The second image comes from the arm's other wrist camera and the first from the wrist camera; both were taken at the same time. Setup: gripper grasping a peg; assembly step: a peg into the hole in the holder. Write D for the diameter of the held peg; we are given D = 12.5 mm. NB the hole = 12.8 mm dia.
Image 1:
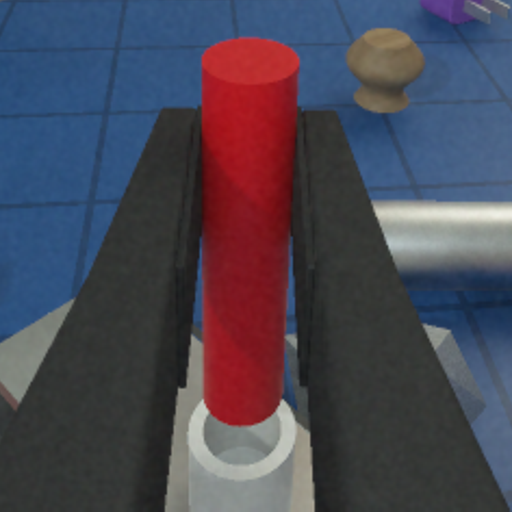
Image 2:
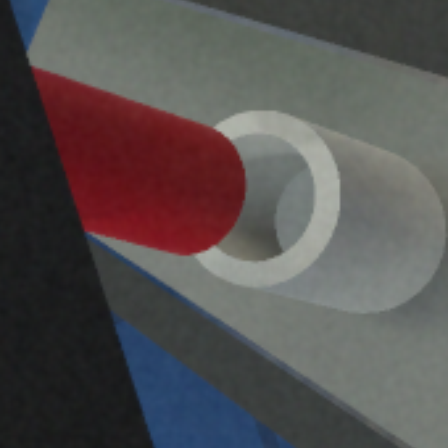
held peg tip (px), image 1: [242, 391]
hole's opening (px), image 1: [242, 428]
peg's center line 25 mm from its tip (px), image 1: [245, 266]
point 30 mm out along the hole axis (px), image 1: [245, 287]
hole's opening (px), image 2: [252, 196]
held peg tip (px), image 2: [185, 188]
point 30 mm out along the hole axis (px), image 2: [25, 126]
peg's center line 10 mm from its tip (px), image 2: [109, 165]
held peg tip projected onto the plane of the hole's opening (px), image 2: [256, 209]
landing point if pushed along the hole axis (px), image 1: [241, 436]
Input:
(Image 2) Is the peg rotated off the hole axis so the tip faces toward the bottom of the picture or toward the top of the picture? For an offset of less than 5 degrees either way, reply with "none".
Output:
none
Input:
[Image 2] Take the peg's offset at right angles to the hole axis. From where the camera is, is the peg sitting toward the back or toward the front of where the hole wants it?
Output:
front
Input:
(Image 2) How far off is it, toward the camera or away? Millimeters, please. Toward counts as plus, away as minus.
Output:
+1 mm
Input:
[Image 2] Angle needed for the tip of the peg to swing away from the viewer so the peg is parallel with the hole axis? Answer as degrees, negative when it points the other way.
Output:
0
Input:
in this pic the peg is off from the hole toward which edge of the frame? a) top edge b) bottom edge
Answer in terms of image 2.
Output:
b
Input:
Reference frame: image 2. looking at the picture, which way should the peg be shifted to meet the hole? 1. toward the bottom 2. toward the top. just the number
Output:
2
